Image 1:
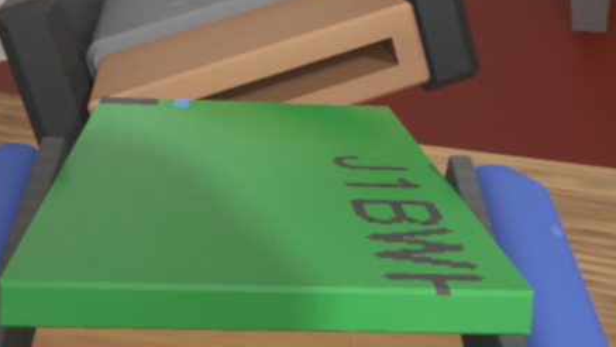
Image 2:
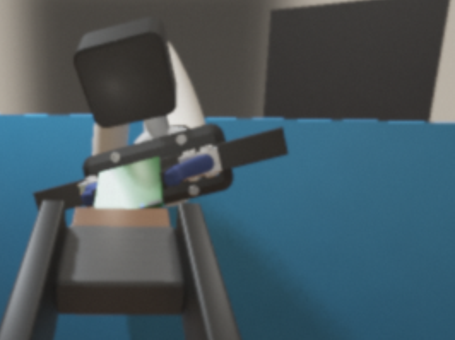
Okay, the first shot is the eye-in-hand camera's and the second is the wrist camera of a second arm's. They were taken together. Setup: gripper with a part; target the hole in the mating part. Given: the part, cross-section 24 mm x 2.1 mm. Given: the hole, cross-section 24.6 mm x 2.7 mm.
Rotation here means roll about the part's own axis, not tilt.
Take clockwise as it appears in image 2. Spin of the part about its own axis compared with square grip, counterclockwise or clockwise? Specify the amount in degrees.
0°
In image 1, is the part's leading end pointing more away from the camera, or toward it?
away
